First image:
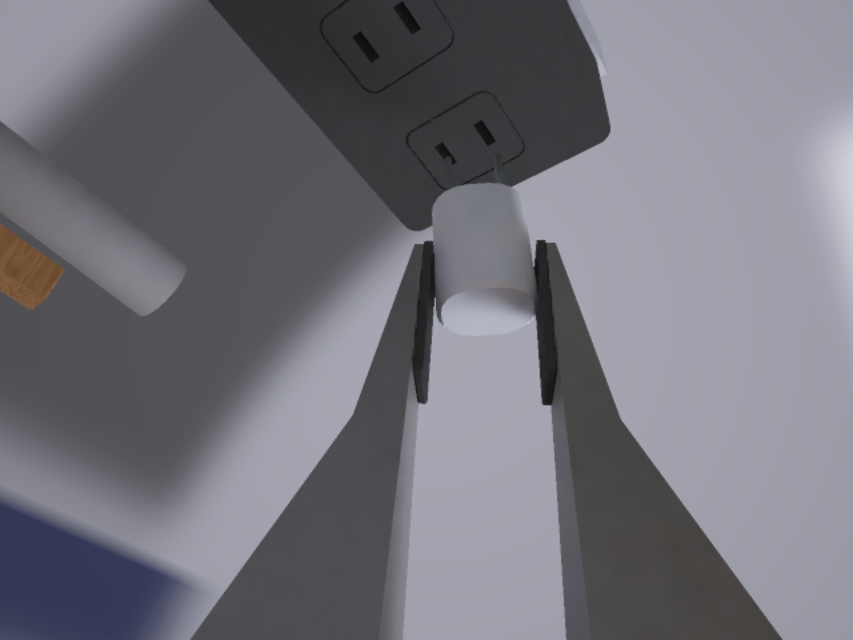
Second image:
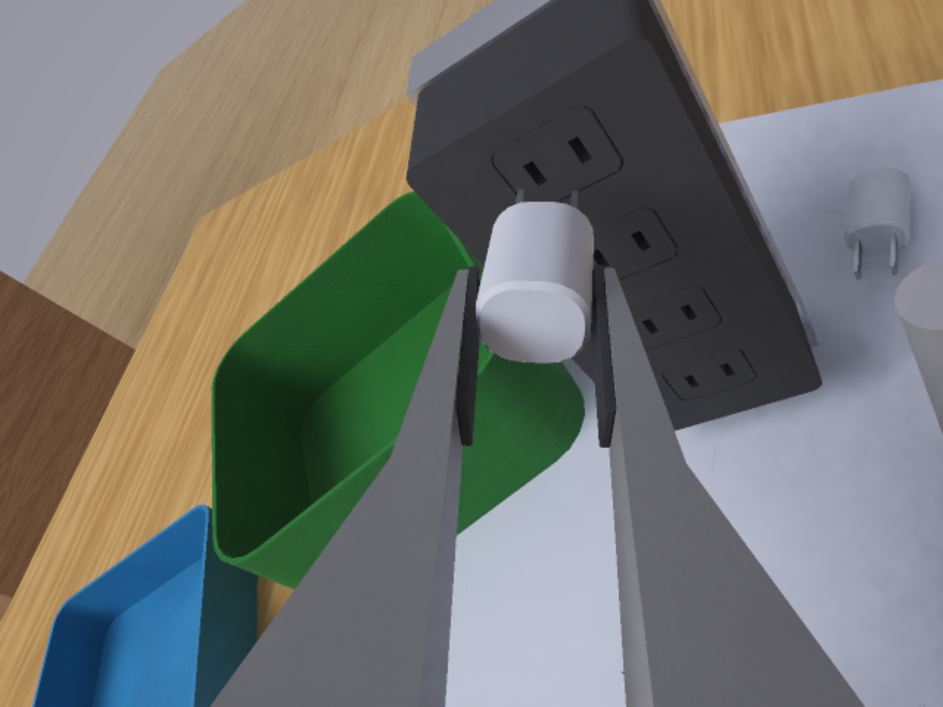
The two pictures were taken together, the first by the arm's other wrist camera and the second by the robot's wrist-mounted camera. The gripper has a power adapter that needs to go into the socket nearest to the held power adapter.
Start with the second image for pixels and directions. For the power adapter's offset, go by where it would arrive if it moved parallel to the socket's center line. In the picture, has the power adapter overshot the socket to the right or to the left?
It has overshot to the left.

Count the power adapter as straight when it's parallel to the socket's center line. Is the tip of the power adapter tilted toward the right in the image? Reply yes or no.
yes

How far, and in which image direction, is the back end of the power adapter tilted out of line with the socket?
5.2° to the left

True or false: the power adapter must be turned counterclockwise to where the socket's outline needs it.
True

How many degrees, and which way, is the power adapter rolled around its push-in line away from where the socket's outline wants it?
31.0° clockwise.

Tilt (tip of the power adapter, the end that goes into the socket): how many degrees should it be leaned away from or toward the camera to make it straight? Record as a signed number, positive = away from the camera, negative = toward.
-9.6°

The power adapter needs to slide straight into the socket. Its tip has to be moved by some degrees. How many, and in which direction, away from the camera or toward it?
9.6 degrees, toward the camera.

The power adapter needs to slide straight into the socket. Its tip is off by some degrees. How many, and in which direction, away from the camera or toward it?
9.6 degrees, away from the camera.

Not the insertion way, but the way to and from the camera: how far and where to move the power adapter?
1.7 mm closer to the camera

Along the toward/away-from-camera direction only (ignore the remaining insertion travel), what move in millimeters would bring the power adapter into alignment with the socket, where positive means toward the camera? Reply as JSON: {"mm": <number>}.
{"mm": 1.7}
